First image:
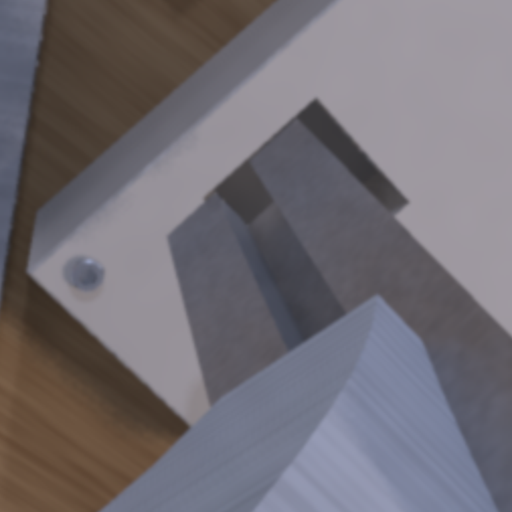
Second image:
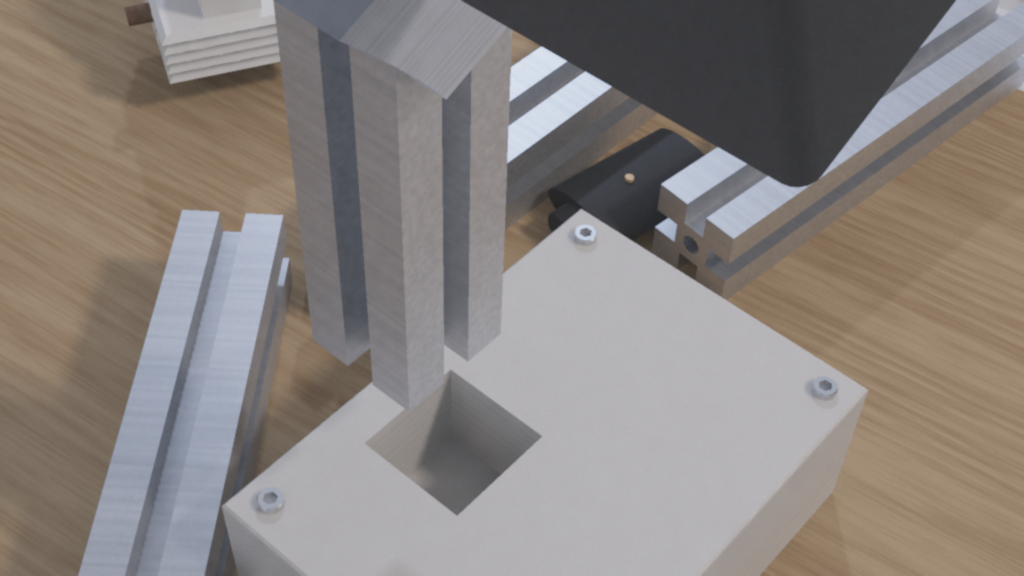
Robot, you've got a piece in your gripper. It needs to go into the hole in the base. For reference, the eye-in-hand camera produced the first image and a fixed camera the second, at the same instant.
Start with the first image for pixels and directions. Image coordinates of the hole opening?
[308, 200]

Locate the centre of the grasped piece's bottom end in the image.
[289, 236]

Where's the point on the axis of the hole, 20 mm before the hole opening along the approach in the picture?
[336, 240]

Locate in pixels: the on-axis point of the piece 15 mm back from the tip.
[313, 274]

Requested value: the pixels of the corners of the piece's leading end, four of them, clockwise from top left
[166, 236], [296, 117], [405, 236], [282, 351]

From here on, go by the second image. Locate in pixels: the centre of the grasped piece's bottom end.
[407, 336]

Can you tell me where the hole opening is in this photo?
[453, 439]

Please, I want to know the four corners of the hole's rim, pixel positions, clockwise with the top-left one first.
[364, 443], [450, 369], [542, 436], [457, 516]

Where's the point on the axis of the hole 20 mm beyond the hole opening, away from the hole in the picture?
[452, 364]

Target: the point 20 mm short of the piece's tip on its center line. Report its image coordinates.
[403, 245]

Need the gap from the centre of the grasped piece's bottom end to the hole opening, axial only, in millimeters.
24.7

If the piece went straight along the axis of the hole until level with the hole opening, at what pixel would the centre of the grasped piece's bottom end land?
[412, 432]

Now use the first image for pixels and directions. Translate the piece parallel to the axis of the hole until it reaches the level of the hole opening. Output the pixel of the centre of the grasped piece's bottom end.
[261, 186]

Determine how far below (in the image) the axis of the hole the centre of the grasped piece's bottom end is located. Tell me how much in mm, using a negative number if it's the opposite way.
-2.5

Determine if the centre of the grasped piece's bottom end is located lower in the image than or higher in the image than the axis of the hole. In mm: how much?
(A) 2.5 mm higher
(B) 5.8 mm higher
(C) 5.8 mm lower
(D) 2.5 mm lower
A

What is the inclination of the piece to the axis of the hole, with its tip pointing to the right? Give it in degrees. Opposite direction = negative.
-1

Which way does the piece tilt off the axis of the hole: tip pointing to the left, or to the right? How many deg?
1° left

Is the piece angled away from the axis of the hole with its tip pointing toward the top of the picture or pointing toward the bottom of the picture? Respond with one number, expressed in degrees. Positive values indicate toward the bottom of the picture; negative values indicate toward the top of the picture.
0
